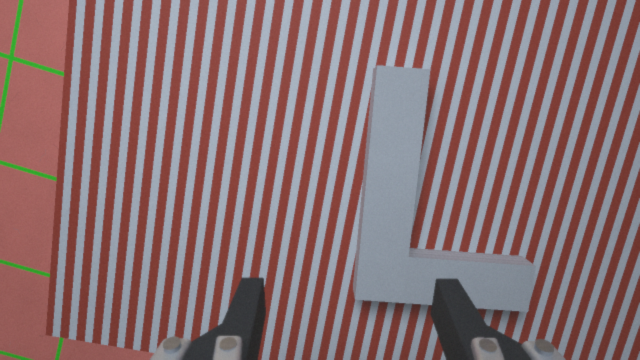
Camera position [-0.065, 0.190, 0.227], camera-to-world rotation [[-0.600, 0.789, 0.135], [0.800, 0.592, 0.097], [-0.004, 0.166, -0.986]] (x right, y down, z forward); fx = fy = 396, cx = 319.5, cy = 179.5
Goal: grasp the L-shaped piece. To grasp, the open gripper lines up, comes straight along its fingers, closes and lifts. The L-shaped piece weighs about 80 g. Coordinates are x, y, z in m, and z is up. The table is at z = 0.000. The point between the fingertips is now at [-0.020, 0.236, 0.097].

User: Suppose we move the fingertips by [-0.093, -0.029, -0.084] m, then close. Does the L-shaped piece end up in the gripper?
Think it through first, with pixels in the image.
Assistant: Open fingertips: [346, 58] and [459, 59]
Their height above the table: 0.012 m
Way in: clear.
The fingers overlap it by 0.006 m from their tips.
Width at the pads: 0.027 m
Once gripped, the pads press on it head-on.
Weight: about 80 g
Center of mass: [416, 220]
The pads can hold that.
Answer: Yes.

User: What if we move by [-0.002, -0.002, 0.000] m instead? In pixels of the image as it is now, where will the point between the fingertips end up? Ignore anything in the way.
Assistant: [349, 288]

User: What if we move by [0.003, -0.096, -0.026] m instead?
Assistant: [145, 135]
